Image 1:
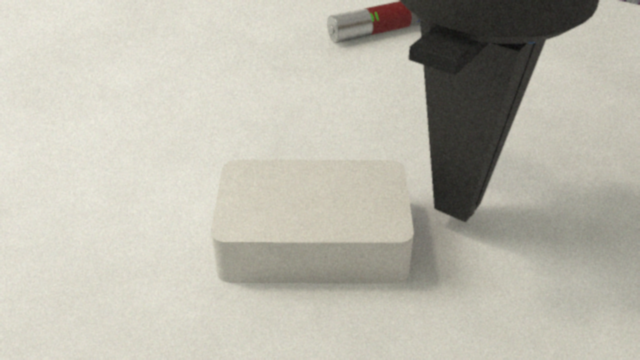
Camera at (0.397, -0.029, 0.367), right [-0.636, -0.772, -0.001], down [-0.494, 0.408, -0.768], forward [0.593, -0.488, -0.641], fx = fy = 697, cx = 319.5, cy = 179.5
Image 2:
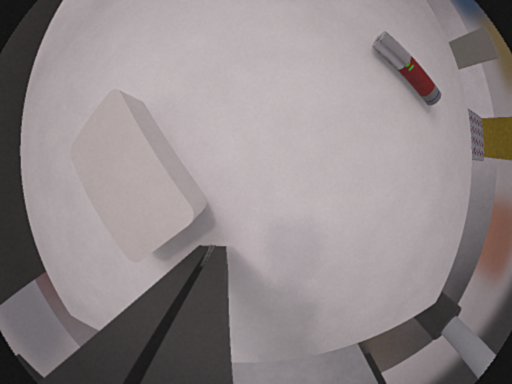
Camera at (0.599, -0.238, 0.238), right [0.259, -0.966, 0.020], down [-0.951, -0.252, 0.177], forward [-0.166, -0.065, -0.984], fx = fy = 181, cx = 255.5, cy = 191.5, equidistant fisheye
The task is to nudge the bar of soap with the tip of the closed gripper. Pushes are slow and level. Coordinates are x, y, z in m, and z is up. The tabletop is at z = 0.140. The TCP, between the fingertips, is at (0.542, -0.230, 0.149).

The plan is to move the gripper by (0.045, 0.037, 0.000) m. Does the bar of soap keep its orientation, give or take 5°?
No.

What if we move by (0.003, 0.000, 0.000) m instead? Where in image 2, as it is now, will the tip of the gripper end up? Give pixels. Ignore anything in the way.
(215, 253)
